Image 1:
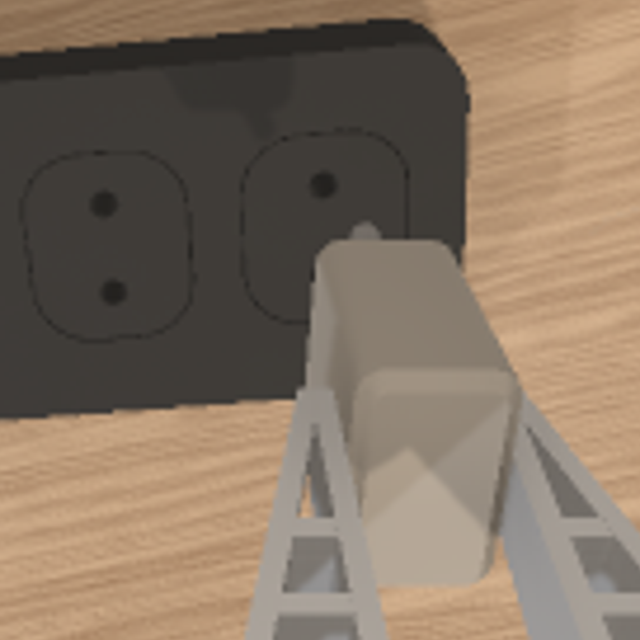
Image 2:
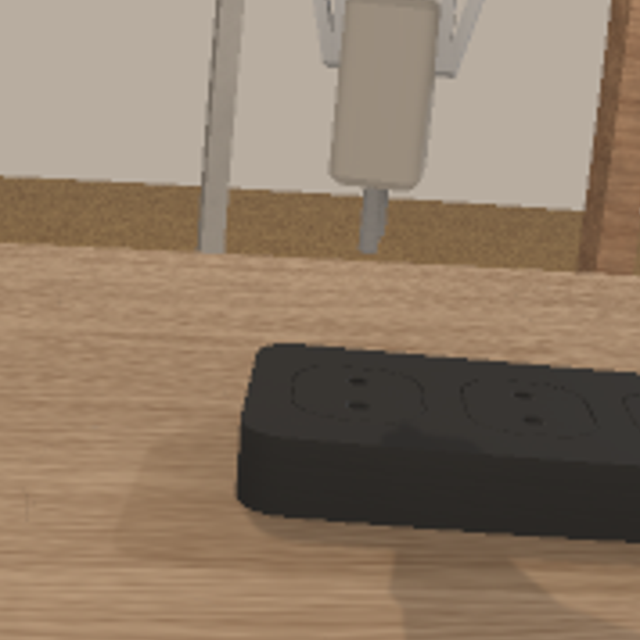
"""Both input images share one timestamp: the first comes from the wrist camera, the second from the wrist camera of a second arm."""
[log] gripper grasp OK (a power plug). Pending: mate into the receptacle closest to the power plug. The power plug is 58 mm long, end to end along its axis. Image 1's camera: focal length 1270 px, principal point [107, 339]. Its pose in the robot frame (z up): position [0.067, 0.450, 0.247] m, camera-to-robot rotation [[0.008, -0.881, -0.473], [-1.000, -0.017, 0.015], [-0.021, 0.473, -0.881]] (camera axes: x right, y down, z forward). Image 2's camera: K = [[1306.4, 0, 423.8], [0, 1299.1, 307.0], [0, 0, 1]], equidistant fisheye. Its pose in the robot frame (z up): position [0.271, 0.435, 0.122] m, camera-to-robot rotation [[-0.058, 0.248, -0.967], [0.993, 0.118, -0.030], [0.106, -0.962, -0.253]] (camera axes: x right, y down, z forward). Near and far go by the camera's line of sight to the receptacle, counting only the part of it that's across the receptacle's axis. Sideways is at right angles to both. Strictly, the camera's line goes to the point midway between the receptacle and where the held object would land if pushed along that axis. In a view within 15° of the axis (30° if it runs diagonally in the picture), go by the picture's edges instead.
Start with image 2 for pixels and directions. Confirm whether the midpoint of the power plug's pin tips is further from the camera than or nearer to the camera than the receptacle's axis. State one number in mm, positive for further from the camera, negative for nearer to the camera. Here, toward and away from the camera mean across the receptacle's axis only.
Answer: -6.6
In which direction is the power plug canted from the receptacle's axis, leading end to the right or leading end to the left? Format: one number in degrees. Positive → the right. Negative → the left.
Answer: 0
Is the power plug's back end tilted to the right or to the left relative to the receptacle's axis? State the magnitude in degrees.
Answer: 0 deg
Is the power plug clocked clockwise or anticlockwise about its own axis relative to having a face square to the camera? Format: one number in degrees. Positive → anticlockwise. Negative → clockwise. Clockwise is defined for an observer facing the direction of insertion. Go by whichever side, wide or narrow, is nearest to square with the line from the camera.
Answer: -4
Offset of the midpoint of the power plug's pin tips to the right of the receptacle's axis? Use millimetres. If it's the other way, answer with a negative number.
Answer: -0.3
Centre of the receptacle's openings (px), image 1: [325, 231]
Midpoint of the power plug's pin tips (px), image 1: [358, 288]
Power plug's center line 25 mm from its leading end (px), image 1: [384, 363]
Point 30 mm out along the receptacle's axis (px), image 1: [347, 300]
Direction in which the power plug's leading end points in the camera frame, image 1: [0.02, -0.47, 0.88]
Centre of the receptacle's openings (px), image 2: [358, 392]
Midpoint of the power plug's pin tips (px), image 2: [371, 243]
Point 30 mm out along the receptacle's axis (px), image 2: [369, 274]
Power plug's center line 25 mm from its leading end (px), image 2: [382, 137]
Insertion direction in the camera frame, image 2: [-0.11, 0.96, 0.25]
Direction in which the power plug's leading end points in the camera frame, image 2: [-0.11, 0.96, 0.25]
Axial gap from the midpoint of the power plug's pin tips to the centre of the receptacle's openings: 39.0 mm
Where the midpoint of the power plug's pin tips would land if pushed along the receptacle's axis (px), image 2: [356, 401]
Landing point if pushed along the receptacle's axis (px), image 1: [327, 199]
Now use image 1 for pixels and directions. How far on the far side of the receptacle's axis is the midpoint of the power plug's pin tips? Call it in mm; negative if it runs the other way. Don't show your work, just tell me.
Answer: -6.2
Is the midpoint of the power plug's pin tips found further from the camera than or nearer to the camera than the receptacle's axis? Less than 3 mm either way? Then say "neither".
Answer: Nearer
